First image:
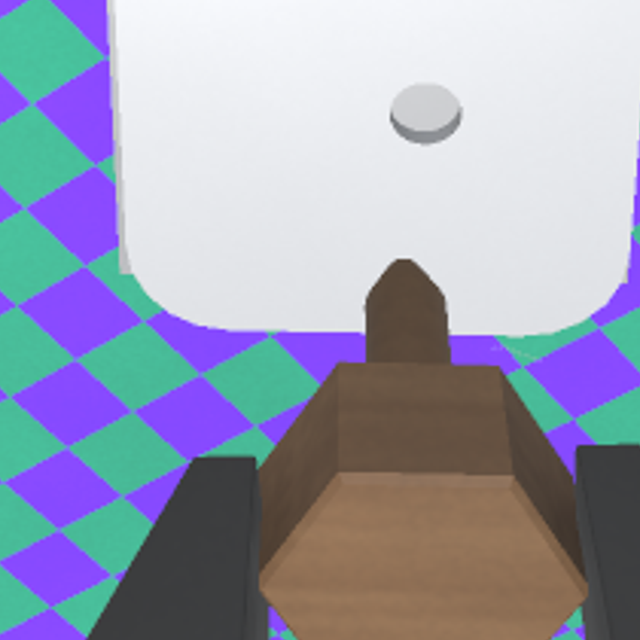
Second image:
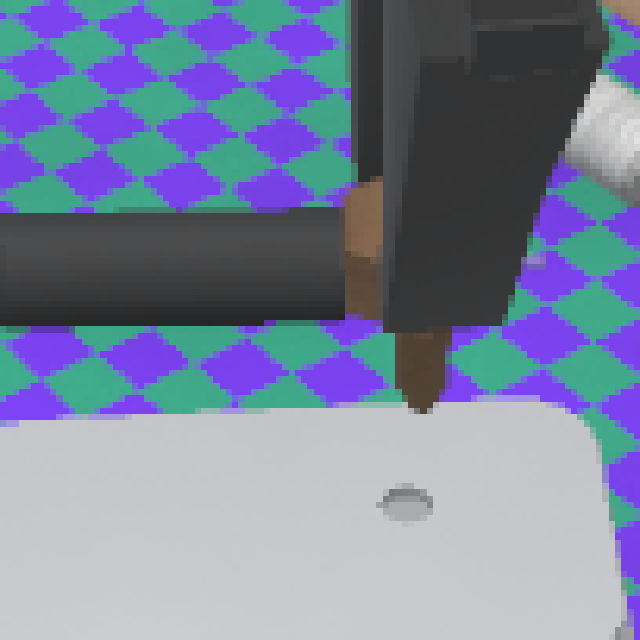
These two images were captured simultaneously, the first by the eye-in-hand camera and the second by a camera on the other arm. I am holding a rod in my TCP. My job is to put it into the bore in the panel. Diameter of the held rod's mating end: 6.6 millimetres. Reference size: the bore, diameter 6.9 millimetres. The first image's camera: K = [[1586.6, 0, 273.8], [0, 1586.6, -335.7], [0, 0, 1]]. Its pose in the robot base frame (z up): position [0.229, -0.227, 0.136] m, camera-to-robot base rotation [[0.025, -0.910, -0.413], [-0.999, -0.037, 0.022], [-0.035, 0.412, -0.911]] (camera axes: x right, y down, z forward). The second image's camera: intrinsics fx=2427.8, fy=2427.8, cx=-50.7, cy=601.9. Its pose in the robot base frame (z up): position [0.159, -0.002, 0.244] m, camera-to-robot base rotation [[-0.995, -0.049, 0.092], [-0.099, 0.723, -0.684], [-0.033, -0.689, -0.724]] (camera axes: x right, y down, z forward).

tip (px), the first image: [403, 272]
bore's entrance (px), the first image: [425, 113]
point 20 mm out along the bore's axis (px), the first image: [438, 258]
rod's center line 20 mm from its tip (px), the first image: [415, 467]
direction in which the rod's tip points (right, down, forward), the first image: [0.04, -0.33, 0.94]
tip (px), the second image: [421, 405]
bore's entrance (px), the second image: [406, 504]
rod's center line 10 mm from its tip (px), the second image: [423, 345]
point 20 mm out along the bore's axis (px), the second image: [409, 392]
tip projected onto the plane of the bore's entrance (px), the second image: [418, 519]
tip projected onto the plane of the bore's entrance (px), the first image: [395, 125]
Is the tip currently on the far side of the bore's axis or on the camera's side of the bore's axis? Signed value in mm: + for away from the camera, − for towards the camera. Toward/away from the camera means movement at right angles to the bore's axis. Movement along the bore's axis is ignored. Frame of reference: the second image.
-2.8
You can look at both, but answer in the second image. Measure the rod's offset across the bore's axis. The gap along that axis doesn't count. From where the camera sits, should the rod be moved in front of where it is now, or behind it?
behind
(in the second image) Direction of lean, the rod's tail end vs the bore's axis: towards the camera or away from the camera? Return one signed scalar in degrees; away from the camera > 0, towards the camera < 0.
0
